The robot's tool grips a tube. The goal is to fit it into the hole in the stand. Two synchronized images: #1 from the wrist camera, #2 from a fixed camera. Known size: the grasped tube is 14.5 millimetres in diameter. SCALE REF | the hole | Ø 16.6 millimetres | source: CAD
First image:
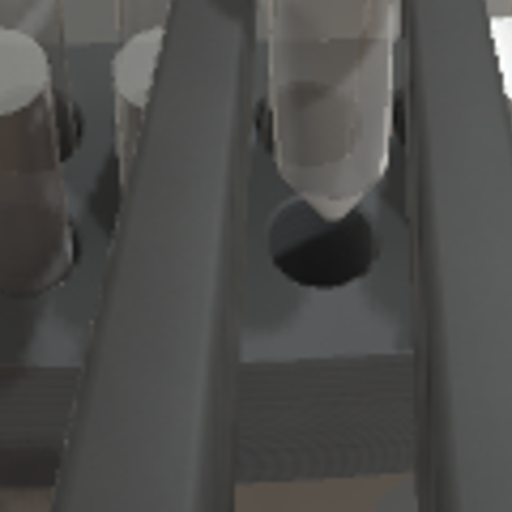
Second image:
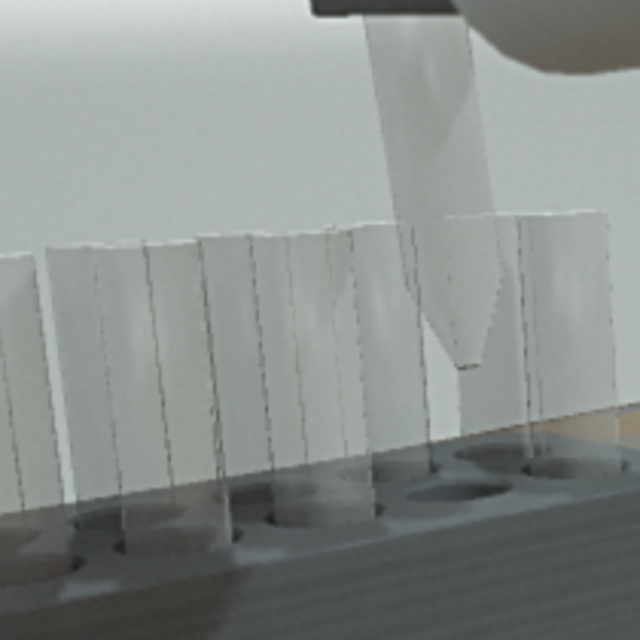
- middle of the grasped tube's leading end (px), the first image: (332, 209)
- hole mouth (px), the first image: (322, 238)
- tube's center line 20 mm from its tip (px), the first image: (331, 120)
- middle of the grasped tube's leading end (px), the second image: (468, 367)
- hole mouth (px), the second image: (456, 489)
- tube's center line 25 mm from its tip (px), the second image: (442, 198)
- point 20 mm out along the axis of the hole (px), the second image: (447, 362)
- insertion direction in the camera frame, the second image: [0.06, 0.98, 0.20]
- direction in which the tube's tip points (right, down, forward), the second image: [0.14, 0.96, 0.24]
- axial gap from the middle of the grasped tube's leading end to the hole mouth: 20.0 mm
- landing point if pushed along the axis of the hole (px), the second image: (477, 497)
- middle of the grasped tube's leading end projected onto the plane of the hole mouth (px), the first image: (320, 283)
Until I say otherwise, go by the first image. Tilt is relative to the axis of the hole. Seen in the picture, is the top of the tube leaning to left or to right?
left
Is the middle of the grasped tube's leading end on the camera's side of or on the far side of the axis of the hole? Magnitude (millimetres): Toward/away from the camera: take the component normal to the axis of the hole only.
8.0 mm to the camera's side
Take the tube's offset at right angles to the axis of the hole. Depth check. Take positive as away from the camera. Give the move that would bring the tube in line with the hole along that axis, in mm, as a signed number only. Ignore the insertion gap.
+8.0
